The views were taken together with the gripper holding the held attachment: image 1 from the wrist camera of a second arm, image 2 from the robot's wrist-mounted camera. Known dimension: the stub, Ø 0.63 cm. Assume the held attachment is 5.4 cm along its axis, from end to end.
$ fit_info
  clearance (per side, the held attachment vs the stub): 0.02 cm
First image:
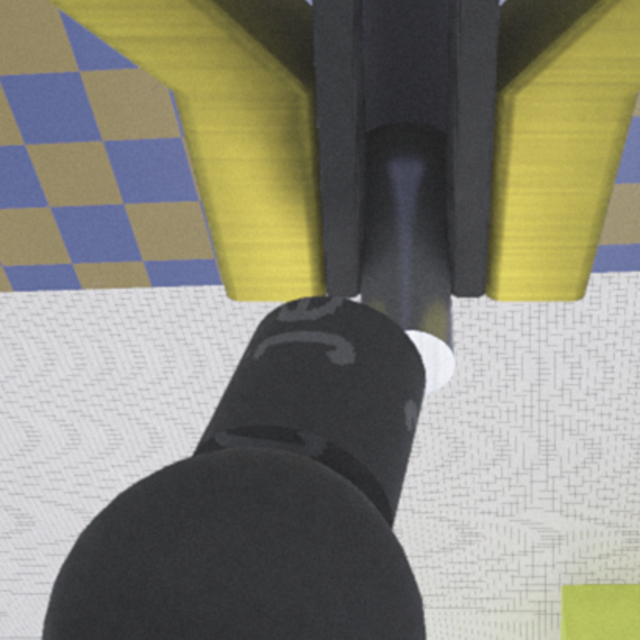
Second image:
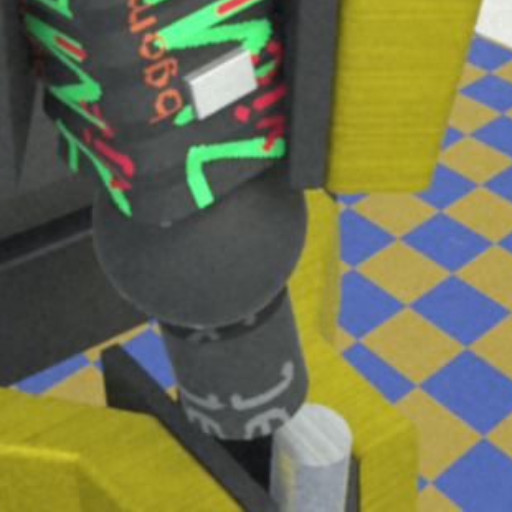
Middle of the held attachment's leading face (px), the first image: x=338, y=366
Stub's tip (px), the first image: x=405, y=365
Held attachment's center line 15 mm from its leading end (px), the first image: x=258, y=585
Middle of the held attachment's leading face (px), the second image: x=245, y=388
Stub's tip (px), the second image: x=312, y=433
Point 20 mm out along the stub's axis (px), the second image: x=328, y=241
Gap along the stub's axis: 3.7 mm
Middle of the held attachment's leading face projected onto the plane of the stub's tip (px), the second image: x=243, y=421
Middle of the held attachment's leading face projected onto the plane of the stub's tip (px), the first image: x=341, y=320

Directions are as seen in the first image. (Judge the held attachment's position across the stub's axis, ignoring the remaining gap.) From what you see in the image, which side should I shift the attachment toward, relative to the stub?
The right

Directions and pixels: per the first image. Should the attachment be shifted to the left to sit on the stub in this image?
No

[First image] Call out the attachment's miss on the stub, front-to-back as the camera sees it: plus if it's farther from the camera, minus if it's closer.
-3.9 mm

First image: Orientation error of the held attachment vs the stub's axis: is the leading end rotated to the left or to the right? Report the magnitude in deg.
Right, 11 degrees

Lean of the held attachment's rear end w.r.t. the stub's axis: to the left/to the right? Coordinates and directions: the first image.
Left

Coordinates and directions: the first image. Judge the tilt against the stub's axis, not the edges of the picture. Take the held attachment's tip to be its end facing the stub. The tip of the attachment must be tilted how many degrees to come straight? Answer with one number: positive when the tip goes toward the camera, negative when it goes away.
+7°
